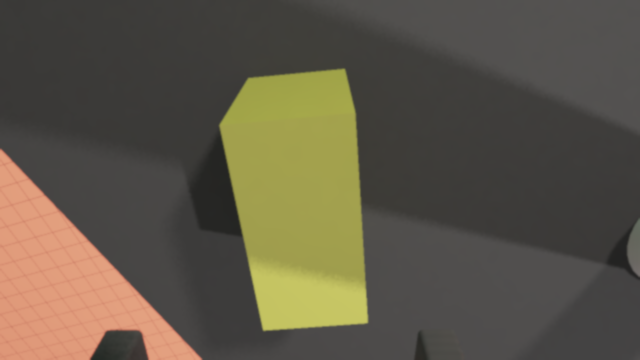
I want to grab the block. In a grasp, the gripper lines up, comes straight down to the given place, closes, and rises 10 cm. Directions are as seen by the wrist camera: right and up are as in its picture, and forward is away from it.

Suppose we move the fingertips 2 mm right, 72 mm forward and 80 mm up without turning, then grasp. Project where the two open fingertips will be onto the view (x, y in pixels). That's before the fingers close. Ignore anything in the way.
(219, 98) and (381, 98)

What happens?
It's held firmly, and lifts cleanly.
